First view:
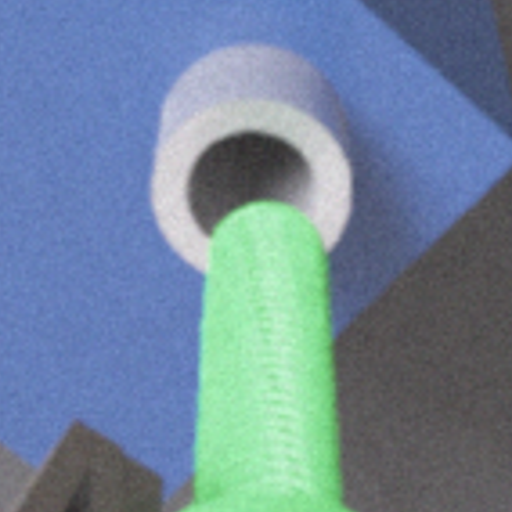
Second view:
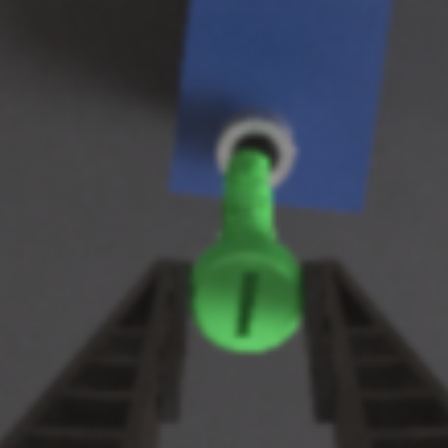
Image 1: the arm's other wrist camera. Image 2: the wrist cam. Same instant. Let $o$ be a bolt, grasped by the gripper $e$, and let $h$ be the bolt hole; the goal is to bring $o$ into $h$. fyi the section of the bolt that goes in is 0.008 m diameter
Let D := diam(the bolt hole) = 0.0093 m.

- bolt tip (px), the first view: (268, 257)
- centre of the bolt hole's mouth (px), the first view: (251, 193)
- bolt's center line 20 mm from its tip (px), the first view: (267, 383)
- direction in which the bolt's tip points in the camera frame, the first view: [0.00, -0.50, 0.87]
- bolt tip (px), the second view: (246, 170)
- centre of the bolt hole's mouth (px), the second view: (255, 155)
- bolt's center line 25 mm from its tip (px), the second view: (246, 222)
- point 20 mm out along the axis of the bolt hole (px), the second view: (253, 187)
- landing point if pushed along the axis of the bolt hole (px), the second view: (247, 156)
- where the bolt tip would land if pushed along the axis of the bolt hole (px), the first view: (269, 201)
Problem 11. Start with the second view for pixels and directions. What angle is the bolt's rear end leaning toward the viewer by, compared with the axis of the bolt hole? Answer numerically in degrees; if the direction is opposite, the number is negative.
-3
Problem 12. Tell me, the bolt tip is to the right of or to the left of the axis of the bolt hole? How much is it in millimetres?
1.4 mm left
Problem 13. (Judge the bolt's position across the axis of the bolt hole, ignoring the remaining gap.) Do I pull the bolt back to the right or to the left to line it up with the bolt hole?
right
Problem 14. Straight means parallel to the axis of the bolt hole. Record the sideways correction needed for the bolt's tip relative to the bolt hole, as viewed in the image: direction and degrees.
Right, 2°
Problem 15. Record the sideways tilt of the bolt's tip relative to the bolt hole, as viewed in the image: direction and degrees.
Left, 2°
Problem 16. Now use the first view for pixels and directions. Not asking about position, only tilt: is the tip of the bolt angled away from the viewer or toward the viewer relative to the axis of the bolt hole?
away
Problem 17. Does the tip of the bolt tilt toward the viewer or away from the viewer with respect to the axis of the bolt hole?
away
